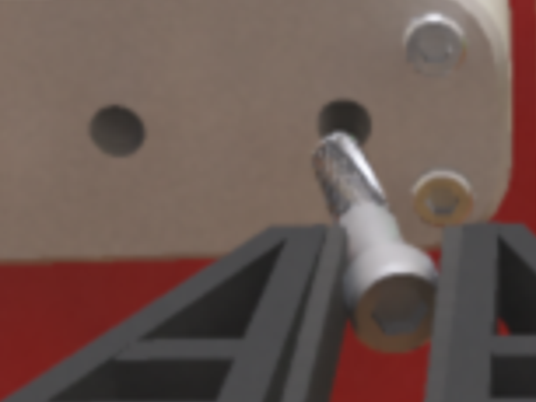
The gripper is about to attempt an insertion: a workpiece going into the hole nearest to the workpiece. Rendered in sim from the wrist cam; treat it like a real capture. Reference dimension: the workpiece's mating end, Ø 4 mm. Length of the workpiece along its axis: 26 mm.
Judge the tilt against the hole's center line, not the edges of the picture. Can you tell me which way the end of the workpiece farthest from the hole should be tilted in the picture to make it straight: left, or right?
Left
